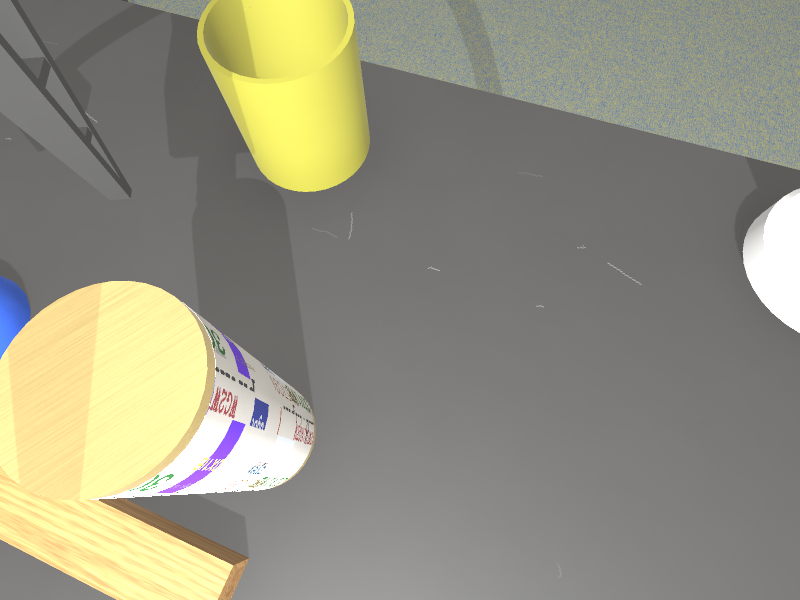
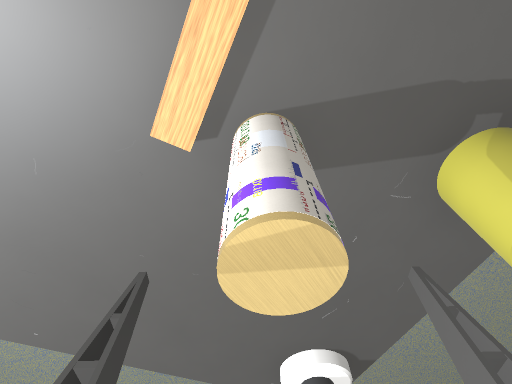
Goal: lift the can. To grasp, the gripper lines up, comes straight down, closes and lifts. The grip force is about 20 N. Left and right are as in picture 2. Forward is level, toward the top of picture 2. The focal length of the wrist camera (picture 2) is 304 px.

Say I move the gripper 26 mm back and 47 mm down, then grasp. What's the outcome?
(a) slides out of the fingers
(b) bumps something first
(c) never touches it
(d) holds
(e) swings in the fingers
a

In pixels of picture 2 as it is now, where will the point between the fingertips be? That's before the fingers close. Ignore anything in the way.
(270, 246)

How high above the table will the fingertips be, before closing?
89 mm
